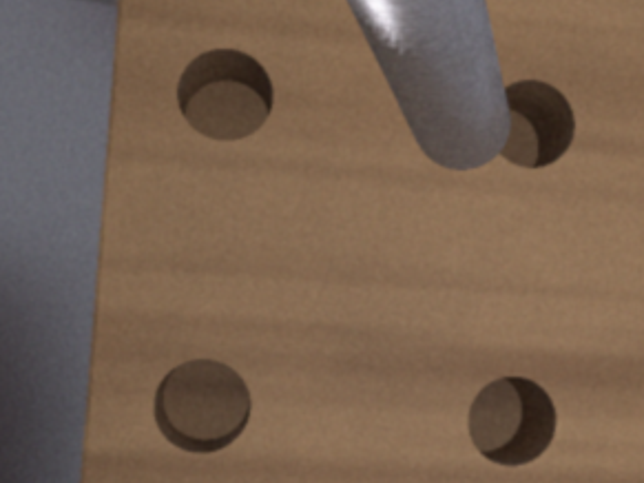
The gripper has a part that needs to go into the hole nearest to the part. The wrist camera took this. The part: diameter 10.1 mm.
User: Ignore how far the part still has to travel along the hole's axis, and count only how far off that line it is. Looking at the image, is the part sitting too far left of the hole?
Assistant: Yes
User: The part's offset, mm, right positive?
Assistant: -10.7 mm
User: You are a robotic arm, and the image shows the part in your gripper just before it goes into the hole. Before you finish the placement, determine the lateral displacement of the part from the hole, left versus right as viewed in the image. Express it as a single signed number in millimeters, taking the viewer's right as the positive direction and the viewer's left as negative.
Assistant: -10.7 mm
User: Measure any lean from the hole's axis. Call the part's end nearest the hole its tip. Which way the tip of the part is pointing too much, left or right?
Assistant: It points too much to the right.
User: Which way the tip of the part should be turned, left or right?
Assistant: It should be turned to the left.
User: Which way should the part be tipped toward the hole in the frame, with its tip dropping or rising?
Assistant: rising
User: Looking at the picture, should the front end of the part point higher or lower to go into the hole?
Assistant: higher
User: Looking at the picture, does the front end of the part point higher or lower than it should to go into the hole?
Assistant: lower
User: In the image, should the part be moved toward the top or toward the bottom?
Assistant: Top
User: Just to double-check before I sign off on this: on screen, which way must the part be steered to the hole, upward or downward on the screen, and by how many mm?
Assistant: Upward, 2.6 mm
